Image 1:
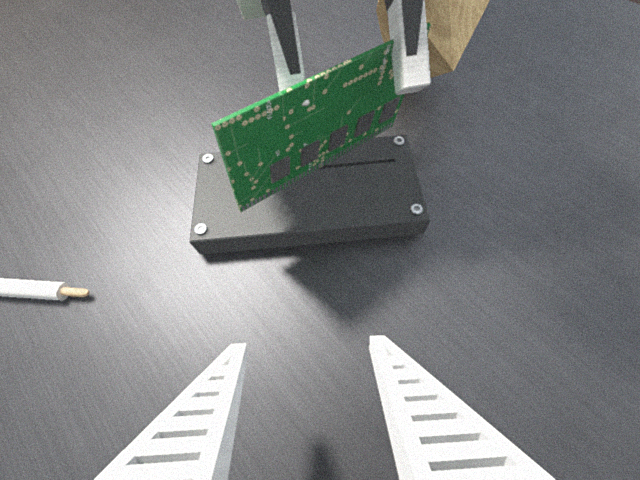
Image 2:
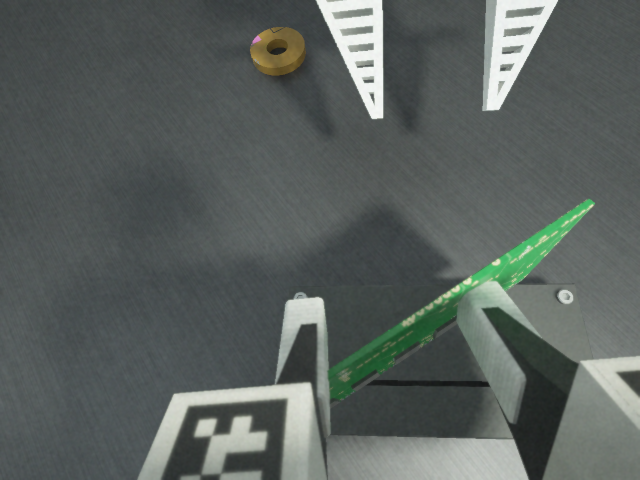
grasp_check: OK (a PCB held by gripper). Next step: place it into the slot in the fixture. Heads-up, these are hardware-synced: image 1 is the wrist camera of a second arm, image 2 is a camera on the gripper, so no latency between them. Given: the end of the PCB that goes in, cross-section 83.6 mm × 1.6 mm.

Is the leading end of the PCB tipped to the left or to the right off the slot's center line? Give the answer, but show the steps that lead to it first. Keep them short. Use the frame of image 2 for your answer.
Leading end at [417, 346]
50 mm back along its center line: [429, 307]
If it were straight, that would be at [461, 329]
The difference has a component of 28.7 px to the left
At about 5.13 px/mm, that's 28.7 / 5.13 = 5.6 mm
Its back end leans asin(5.6 / 50) = 6° that way, so its leading end points to the right
Final answer: Right
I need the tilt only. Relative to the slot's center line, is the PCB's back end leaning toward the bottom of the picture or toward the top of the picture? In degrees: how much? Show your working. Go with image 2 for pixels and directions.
Leading end at [417, 346]
50 mm back along its center line: [429, 307]
If it were straight, that would be at [461, 329]
The difference has a component of 22.6 px toward the top of the picture
At about 5.12 px/mm, that's 22.6 / 5.12 = 4.4 mm
Its back end leans asin(4.4 / 50) = 5° that way, so its leading end points toward the bottom of the picture
Final answer: 5° up
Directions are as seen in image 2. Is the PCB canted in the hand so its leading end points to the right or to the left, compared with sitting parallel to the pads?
Right
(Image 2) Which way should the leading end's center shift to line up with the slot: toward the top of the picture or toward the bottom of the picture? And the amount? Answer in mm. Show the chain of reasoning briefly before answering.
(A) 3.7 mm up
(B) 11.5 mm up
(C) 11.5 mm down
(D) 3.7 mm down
Leading end at [417, 346], slot at [425, 383]
Gap along the axis ≈ 14.8 mm
Pushed straight in, it lands at [410, 349]
Its miss has a component of 34.0 px toward the top of the picture
Scale that way ≈ 2.95 px/mm
Offset = 34.0 / 2.95 = 11.5 mm
Final answer: C
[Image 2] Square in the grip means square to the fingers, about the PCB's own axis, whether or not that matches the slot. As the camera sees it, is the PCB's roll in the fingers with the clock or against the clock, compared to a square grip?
against the clock
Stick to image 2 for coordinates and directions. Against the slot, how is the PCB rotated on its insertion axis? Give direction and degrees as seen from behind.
Anticlockwise 32°
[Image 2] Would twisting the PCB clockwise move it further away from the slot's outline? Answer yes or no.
No
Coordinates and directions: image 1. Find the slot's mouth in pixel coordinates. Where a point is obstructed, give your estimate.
[312, 167]
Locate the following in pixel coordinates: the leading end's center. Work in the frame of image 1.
[321, 165]
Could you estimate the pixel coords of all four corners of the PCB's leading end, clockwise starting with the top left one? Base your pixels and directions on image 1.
[243, 207], [386, 126], [389, 128], [245, 210]
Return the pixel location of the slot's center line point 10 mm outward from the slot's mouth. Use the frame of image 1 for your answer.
[311, 154]
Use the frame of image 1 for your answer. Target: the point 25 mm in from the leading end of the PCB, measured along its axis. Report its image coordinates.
[326, 125]
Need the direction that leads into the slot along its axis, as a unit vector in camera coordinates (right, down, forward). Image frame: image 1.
[0.05, 0.46, 0.88]
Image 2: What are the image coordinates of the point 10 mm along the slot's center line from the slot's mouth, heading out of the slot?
[431, 384]
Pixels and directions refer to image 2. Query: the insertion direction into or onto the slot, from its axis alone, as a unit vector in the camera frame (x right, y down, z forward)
[0.09, 0.35, 0.93]
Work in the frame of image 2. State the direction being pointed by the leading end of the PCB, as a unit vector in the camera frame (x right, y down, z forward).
[0.20, 0.43, 0.88]
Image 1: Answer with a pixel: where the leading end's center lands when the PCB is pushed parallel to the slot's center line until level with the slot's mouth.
[322, 185]
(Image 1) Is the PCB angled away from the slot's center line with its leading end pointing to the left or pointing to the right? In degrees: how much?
7° left
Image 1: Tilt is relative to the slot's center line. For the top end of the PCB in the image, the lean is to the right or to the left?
right
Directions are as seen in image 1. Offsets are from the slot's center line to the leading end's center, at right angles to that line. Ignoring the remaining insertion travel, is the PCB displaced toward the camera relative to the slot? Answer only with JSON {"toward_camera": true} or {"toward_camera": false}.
{"toward_camera": true}
